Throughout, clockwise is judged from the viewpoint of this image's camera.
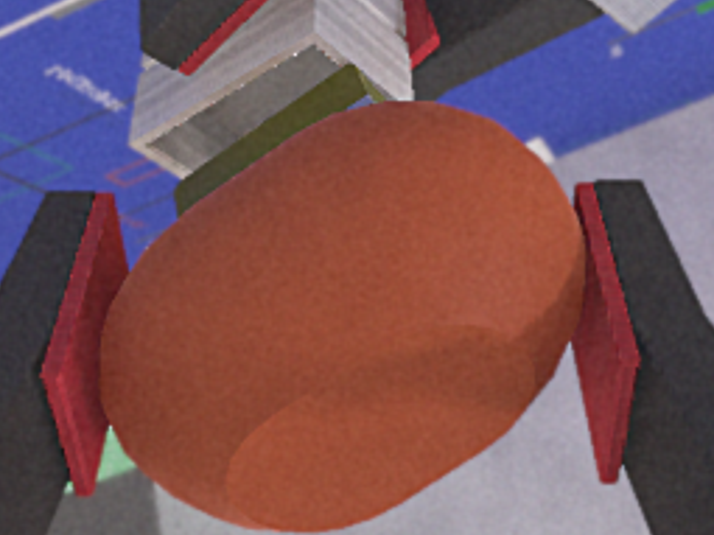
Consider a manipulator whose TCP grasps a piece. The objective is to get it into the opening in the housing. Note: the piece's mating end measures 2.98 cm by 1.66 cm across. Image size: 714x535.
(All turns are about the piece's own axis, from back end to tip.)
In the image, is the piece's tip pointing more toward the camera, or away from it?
away
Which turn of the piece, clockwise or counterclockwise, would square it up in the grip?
clockwise
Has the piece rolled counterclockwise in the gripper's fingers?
yes
